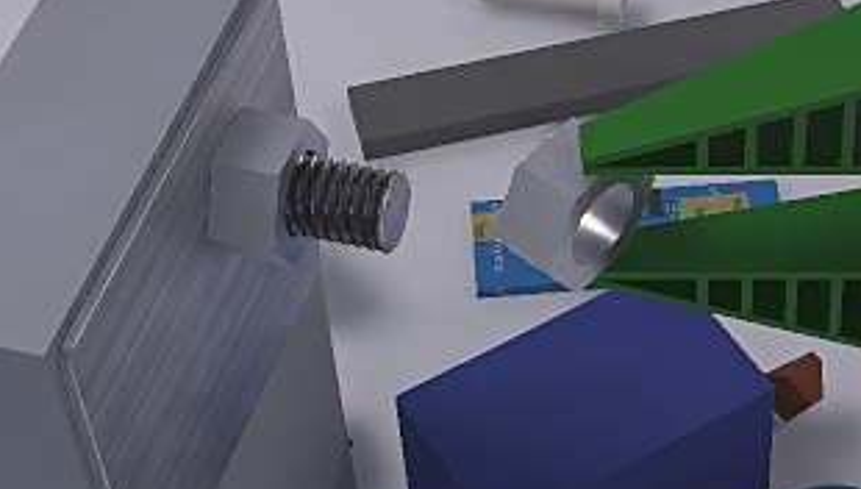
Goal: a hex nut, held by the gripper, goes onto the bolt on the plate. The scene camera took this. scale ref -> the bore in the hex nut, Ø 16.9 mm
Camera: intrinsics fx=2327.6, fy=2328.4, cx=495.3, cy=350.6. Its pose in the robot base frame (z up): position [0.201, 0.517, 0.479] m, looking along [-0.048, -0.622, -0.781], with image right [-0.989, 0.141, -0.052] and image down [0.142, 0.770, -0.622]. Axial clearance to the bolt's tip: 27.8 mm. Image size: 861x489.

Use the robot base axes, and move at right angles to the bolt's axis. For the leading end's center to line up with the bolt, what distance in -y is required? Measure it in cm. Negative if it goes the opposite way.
-0.41
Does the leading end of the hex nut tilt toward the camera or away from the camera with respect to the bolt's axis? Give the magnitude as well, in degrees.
16 deg away
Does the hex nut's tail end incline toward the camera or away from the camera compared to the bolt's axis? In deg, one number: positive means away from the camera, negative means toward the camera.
-16
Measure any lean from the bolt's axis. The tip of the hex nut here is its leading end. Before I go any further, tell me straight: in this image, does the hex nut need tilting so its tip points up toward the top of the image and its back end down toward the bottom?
No
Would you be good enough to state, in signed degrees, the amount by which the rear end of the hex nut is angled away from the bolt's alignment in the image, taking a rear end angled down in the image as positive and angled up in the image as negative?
+19°
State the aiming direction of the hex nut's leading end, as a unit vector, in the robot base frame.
[0.64, -0.77, 0.02]
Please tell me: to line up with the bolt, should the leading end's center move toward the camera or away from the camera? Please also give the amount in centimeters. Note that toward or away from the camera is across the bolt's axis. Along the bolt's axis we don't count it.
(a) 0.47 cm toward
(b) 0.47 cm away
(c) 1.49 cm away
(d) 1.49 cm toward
b
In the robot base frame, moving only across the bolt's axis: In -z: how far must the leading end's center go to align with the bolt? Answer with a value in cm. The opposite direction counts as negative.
+1.01
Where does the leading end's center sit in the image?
x=545, y=187
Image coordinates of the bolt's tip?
x=397, y=213
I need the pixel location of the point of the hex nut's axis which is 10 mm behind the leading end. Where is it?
x=587, y=214
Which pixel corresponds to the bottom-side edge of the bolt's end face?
x=390, y=251
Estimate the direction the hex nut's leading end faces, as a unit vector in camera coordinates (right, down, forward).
[-0.74, -0.51, 0.43]
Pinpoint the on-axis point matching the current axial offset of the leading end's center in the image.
x=540, y=243
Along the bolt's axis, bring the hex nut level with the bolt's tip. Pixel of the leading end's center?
x=401, y=159
